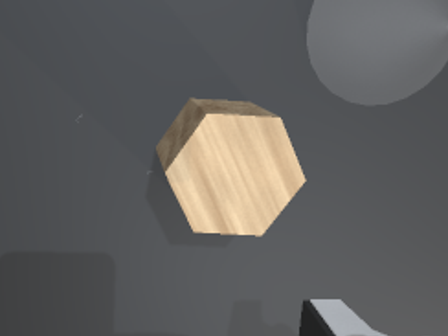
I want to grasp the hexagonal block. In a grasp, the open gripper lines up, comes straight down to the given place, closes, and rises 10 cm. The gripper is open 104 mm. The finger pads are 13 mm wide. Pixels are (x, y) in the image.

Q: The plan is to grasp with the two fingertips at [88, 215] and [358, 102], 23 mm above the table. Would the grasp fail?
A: No.
